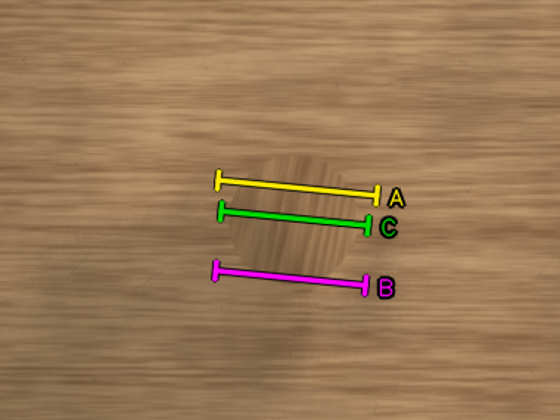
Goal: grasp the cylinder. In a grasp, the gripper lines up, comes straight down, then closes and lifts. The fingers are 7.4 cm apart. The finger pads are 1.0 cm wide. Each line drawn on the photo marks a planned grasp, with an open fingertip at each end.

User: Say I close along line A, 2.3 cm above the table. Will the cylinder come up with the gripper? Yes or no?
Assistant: No
